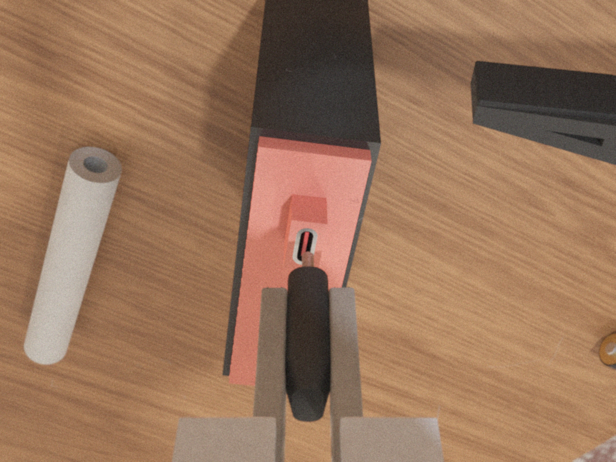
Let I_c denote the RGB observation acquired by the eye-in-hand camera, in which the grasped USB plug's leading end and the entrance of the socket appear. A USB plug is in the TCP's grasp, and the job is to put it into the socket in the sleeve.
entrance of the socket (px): [304, 246]
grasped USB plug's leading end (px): [307, 266]
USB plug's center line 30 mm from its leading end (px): [307, 377]
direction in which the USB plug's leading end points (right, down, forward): [0.00, -0.62, 0.78]
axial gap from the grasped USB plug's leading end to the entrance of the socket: 6 mm
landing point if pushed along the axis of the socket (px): [307, 247]
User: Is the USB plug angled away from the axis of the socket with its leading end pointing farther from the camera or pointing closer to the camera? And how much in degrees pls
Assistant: 0 degrees
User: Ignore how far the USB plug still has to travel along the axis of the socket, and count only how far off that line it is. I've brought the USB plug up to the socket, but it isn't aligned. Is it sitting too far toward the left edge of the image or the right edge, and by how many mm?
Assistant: The right edge, 1 mm
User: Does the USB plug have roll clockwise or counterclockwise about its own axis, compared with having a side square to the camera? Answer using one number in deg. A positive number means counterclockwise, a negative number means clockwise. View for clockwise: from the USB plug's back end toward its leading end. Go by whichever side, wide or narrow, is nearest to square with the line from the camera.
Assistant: 0
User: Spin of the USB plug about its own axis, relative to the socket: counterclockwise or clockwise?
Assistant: counterclockwise
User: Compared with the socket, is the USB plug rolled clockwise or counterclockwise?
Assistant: counterclockwise
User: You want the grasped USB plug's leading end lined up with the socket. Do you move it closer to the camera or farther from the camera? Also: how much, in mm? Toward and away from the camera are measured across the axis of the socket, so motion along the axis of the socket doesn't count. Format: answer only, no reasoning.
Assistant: 0 mm
